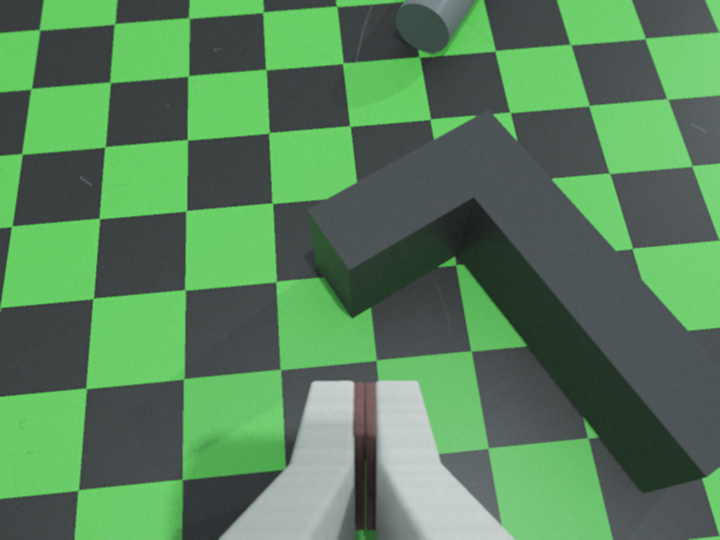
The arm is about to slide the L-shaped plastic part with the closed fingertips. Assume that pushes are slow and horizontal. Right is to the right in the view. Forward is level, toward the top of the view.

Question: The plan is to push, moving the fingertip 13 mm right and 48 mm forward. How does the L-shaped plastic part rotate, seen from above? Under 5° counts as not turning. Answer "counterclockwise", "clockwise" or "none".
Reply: clockwise
